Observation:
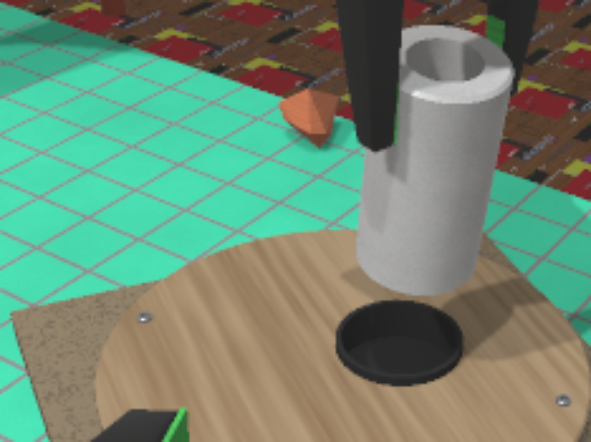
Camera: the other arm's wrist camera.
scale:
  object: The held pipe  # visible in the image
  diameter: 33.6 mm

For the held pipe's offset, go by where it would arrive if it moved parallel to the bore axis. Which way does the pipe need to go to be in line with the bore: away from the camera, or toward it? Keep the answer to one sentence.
It needs to go away from the camera.
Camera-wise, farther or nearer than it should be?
Nearer
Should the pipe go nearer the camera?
No
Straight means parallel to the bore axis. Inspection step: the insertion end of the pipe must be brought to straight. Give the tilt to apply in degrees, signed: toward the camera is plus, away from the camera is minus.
7°
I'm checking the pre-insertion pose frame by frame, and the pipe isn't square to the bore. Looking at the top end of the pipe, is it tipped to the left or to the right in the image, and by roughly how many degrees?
To the right, about 4°
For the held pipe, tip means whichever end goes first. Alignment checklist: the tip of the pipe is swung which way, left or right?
left
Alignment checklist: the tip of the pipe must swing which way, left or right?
right
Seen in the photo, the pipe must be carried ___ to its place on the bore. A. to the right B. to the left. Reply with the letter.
B
